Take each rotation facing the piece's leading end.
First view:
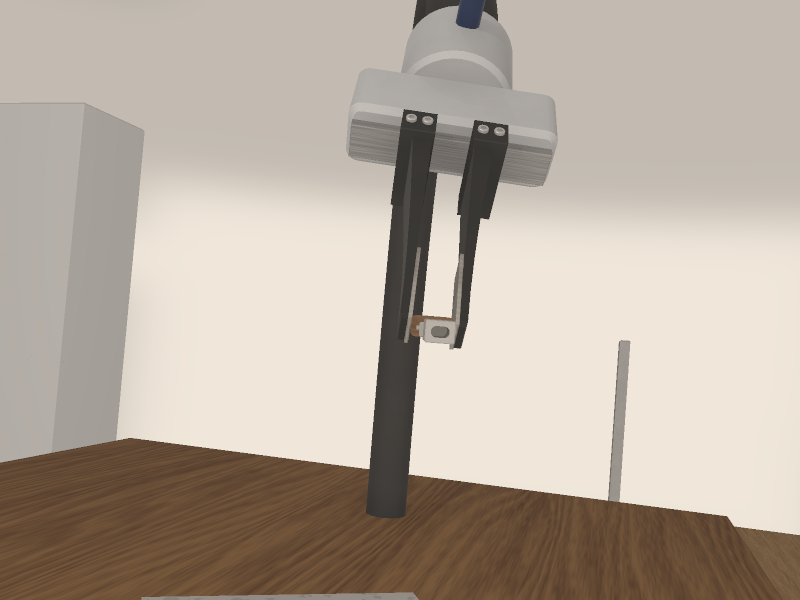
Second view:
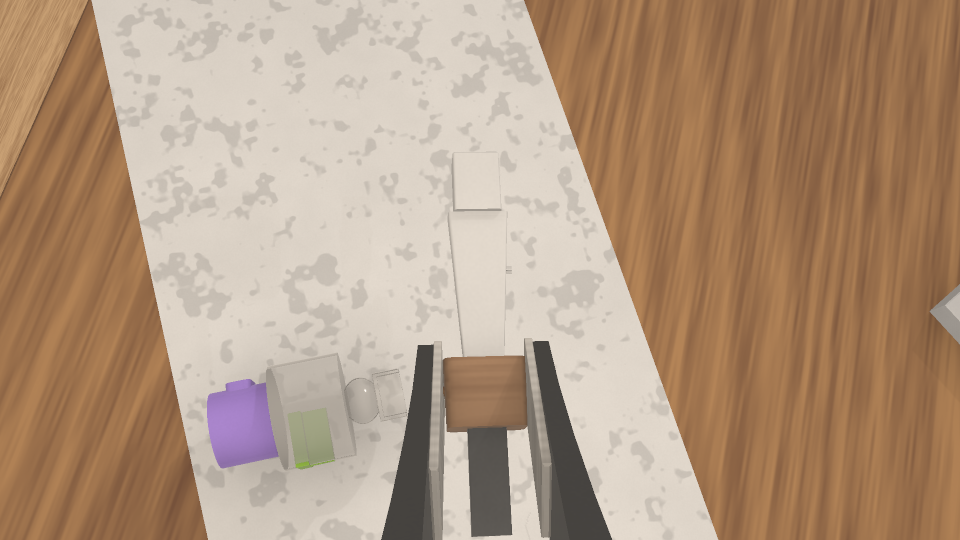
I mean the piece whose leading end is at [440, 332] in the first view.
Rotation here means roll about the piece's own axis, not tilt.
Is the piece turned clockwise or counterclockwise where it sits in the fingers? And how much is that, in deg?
4° counterclockwise
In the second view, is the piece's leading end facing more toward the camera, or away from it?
away
